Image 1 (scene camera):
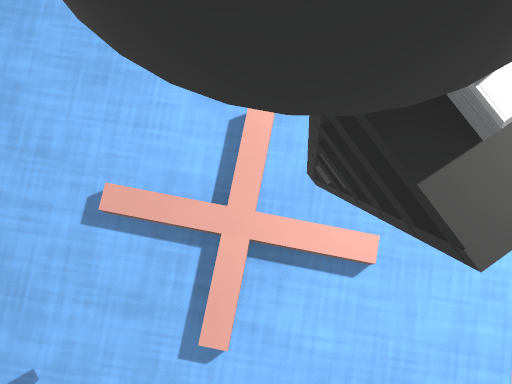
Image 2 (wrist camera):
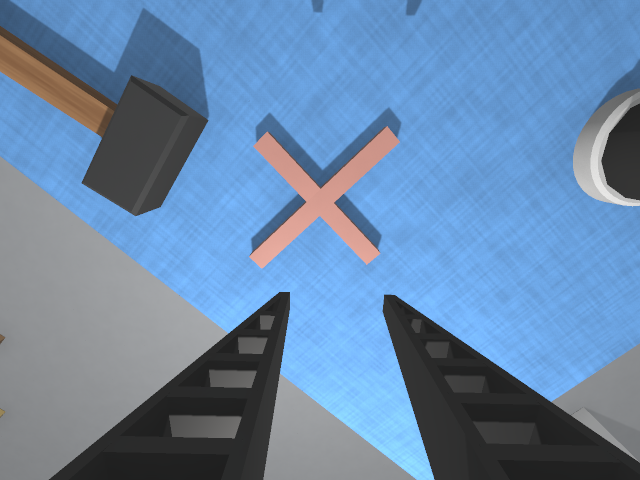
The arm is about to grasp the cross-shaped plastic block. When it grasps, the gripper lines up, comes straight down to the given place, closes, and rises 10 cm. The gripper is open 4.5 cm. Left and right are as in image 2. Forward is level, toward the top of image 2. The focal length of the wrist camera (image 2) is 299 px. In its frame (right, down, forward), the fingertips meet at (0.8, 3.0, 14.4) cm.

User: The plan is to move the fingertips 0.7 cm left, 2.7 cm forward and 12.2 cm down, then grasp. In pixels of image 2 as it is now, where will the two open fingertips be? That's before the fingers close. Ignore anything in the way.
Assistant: (294, 201) and (347, 203)

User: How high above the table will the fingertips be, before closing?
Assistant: 0.7 cm

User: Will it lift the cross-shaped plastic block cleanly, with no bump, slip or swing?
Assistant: Yes.

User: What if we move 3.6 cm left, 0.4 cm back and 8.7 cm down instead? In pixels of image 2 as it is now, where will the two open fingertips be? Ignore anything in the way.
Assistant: (254, 249) and (313, 250)

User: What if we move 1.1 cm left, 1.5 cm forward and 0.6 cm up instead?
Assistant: (262, 276) and (363, 278)

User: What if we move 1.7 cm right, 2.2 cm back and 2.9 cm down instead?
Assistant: (323, 309) and (399, 311)

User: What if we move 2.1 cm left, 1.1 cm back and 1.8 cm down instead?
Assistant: (255, 302) and (337, 304)

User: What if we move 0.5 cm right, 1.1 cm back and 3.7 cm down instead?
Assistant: (304, 287) and (378, 289)

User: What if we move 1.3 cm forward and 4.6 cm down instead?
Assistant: (296, 244) and (369, 246)

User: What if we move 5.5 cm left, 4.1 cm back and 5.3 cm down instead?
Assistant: (218, 315) and (284, 317)

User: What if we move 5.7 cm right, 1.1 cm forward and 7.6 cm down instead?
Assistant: (380, 234) and (443, 236)
